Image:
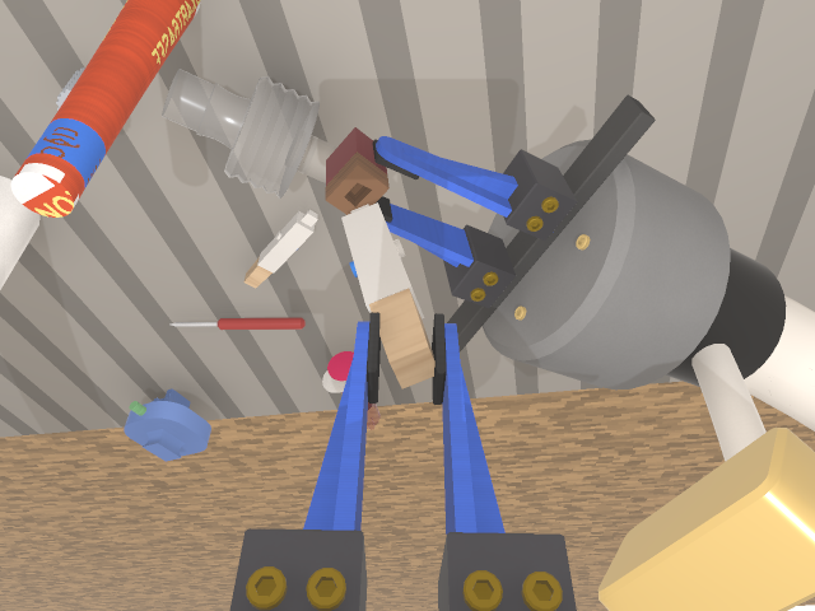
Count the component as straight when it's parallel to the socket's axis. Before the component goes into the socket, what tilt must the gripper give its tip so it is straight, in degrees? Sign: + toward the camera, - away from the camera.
+7.0°
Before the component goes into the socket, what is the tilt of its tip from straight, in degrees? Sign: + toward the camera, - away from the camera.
-7.0°
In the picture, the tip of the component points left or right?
left
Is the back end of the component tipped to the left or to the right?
right
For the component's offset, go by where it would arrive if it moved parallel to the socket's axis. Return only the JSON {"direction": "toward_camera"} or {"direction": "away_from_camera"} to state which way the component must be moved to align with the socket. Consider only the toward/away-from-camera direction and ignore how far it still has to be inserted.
{"direction": "toward_camera"}
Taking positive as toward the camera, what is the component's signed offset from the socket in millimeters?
-1.5 mm
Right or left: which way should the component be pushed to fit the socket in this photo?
It should be pushed to the left.
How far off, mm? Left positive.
-1.0 mm
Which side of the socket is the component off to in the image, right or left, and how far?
Right, 1.0 mm
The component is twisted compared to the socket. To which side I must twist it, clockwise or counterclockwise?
Counterclockwise
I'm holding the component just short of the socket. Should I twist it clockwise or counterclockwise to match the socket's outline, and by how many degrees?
Counterclockwise, 30.2 degrees.
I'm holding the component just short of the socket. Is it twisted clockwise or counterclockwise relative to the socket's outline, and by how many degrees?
Clockwise, 30.2 degrees.
